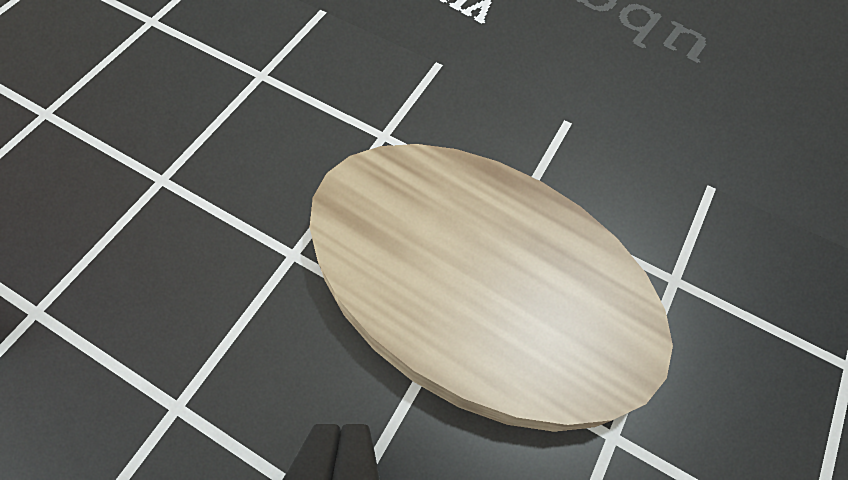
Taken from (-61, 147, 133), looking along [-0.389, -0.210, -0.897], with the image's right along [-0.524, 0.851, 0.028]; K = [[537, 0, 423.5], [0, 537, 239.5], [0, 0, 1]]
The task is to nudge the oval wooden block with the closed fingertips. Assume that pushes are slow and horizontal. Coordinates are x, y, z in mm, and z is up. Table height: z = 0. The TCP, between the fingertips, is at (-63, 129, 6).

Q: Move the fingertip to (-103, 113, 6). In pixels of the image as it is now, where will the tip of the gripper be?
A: (381, 270)

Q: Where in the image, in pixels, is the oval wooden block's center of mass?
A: (479, 276)

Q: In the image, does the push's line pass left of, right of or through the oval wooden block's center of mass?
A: Left of it

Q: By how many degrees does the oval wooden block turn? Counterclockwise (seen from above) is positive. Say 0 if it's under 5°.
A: -25
